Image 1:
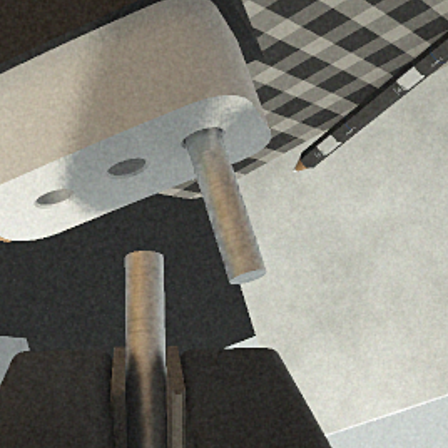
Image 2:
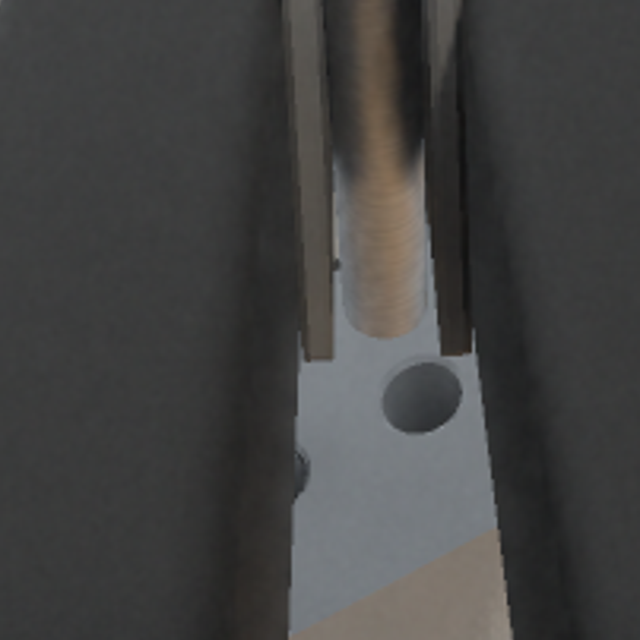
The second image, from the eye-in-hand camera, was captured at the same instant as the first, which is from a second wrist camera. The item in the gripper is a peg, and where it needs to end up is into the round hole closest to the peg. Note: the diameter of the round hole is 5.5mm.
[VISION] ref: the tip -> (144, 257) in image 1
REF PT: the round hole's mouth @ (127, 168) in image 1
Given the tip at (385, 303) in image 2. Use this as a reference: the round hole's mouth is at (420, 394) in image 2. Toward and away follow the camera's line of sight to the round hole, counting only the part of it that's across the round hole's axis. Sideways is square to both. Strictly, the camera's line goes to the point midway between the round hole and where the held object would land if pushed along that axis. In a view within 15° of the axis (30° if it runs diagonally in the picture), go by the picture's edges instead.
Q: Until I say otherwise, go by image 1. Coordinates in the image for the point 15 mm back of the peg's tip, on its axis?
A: (146, 368)
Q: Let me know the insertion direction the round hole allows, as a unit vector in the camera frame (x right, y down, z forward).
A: [-0.26, -0.95, 0.15]
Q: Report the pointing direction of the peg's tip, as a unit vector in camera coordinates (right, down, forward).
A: [-0.01, -0.98, 0.18]
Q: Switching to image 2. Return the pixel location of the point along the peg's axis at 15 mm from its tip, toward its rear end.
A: (378, 148)
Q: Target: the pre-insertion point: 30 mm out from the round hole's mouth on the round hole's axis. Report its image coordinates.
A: (279, 108)
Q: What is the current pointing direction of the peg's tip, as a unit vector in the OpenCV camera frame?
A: [0.04, 0.67, 0.74]
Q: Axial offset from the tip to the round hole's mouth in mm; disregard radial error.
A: 14.1 mm
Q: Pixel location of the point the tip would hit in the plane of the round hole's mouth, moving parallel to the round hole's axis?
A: (444, 426)
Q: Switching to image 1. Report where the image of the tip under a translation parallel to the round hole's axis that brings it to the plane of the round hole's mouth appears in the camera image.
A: (116, 163)
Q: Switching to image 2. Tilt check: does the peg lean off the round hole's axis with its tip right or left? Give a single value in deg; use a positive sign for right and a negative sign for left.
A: -13
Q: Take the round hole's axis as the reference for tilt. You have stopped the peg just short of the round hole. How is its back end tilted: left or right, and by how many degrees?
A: Right, 13°
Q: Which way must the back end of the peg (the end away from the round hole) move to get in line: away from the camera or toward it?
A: Away from the camera
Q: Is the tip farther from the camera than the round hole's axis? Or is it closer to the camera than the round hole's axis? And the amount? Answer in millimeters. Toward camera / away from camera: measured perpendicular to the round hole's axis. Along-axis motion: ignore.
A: 3.2 mm closer
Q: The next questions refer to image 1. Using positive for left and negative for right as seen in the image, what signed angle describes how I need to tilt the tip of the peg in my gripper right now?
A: 14°
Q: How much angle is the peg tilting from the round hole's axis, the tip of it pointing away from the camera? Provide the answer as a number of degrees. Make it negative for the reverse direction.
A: 3
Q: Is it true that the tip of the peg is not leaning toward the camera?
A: Yes
